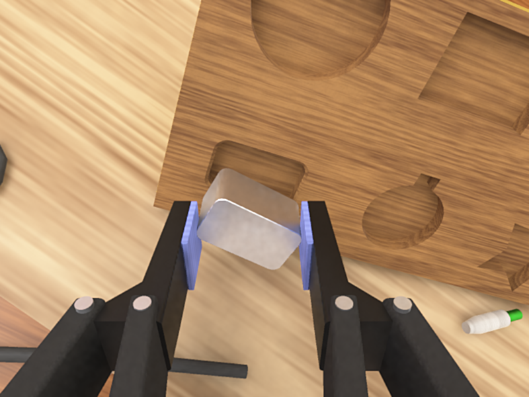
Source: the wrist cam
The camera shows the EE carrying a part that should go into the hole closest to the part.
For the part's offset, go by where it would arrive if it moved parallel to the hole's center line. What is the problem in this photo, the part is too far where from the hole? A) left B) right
A
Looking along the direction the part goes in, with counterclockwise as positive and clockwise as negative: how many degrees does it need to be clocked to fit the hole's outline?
12°
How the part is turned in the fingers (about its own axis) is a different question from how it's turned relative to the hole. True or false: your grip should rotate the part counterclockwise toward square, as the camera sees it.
True
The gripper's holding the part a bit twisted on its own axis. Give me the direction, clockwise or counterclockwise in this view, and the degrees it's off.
Clockwise, 31°
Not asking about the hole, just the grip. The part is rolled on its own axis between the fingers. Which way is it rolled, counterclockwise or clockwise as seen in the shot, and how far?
Clockwise, 31°
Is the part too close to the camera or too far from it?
Too far
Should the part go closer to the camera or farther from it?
Closer
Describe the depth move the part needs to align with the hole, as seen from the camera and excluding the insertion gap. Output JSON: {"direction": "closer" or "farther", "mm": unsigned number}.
{"direction": "closer", "mm": 6.1}
